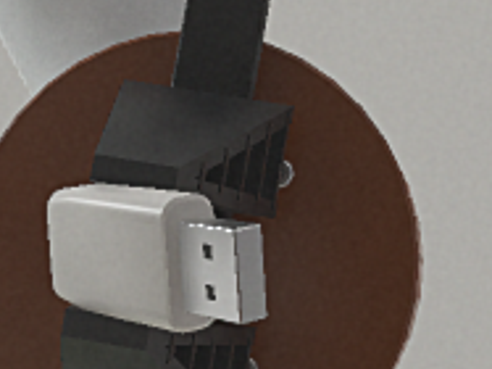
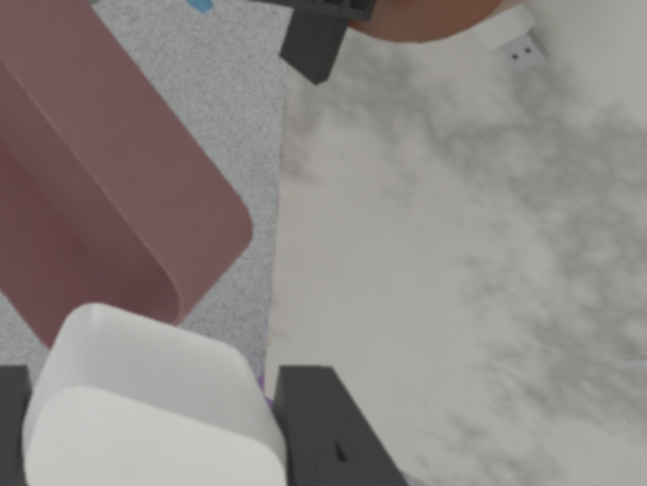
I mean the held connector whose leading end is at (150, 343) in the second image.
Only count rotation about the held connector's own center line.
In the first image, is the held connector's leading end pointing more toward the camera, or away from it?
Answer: Toward

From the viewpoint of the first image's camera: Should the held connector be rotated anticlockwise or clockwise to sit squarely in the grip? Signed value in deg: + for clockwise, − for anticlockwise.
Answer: 18

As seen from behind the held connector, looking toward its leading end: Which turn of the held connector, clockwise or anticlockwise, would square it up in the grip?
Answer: Anticlockwise

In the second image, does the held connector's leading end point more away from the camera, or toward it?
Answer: Away

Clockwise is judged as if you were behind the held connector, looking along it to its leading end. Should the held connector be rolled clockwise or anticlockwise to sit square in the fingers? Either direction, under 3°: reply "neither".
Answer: Anticlockwise
